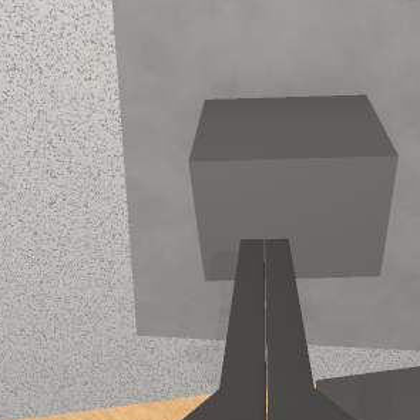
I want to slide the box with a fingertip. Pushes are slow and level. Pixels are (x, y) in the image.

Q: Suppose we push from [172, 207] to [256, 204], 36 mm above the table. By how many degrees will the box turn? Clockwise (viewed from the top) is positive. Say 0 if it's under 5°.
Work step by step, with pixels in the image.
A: In the image, it goes mostly right.
The center of mass is at [288, 184]. Projected to the push's height, it's at [288, 177].
The push's line passes below the center of mass.
Pushing right, below the center of mass, turns it counterclockwise.
Answer: -14
